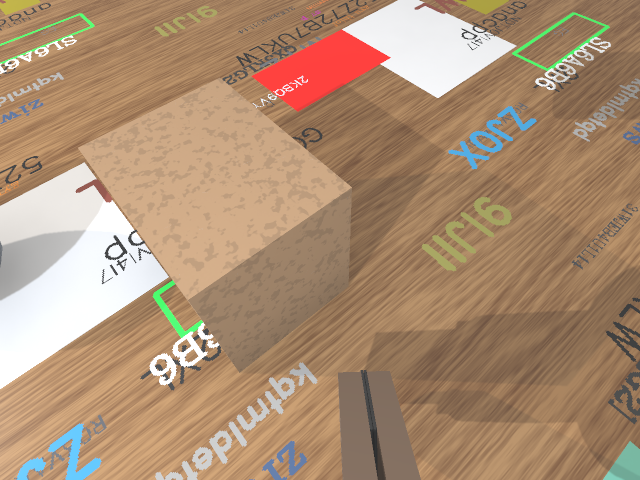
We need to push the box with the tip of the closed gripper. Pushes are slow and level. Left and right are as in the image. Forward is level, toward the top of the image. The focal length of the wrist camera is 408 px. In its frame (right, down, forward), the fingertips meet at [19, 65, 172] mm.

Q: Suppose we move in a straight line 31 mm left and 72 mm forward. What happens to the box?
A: It slides, and turns counterclockwise by about 20° (seen from above).

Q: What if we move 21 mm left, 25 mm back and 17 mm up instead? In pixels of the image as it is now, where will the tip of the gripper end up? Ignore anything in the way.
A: [311, 457]

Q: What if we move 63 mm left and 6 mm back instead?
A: [214, 410]
